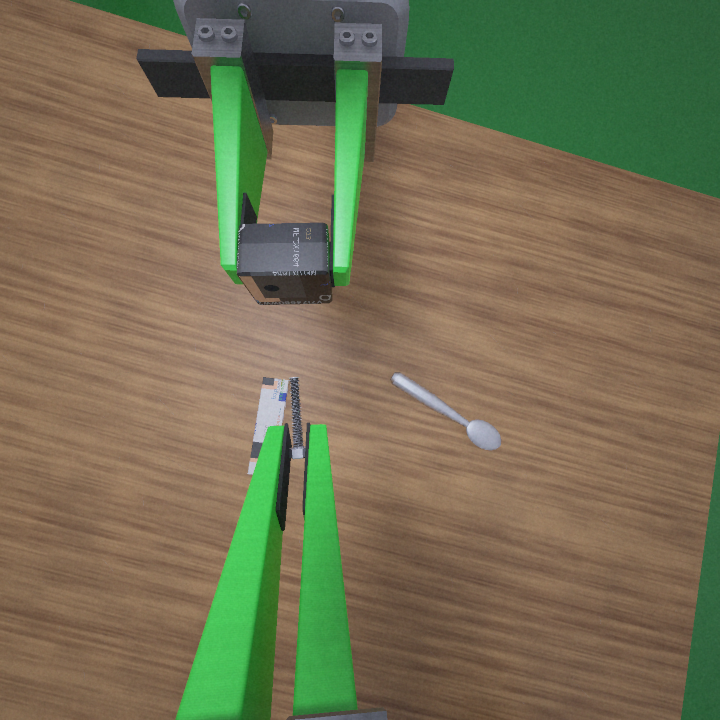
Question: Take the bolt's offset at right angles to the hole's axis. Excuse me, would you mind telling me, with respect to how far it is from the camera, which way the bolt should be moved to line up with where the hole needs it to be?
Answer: Nearer the camera

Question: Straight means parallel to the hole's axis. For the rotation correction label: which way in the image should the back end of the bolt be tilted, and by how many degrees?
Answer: Left, 4°

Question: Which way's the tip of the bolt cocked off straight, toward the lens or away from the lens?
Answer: Toward

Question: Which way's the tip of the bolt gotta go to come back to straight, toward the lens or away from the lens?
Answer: Away

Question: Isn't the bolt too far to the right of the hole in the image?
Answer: Yes
